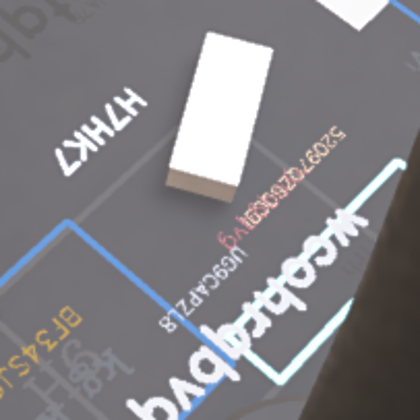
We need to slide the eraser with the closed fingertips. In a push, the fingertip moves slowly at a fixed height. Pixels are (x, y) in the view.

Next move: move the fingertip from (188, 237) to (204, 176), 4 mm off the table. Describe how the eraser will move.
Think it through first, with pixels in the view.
In the view, it goes mostly up.
The center of mass is at (219, 116).
The push's line passes through the center of mass.
Pushing up, through the center of mass, slides it with almost no turn.
Answer: It slides along with almost no turn.
